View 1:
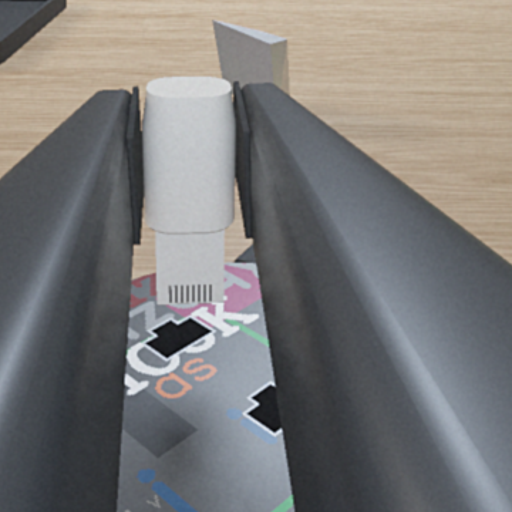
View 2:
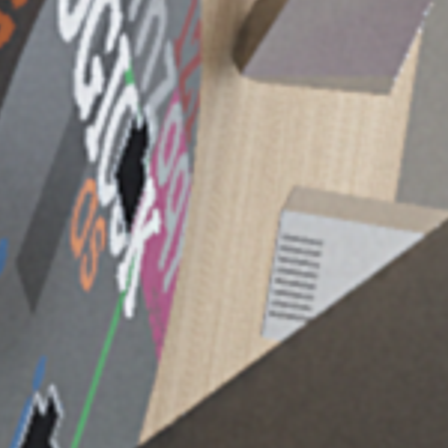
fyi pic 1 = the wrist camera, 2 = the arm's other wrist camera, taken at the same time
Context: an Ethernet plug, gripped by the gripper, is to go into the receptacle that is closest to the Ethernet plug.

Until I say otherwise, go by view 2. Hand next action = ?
Roll the Ethernet plug 40° anticlockwise, as seen from its back end. Shift the Ethernet plug 5.3 mm toward the top of the picture and 6.7 mm away from the viewer. Then push it straight in.
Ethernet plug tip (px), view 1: [190, 294]
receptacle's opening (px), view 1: [179, 337]
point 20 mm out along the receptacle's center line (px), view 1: [174, 247]
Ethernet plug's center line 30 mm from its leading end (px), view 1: [189, 138]
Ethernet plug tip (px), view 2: [276, 259]
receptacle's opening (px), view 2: [131, 176]
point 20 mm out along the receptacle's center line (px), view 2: [353, 210]
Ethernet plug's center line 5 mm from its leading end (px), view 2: [334, 269]
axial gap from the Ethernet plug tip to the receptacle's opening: 15.0 mm
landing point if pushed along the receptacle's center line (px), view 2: [100, 233]
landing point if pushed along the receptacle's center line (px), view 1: [192, 363]
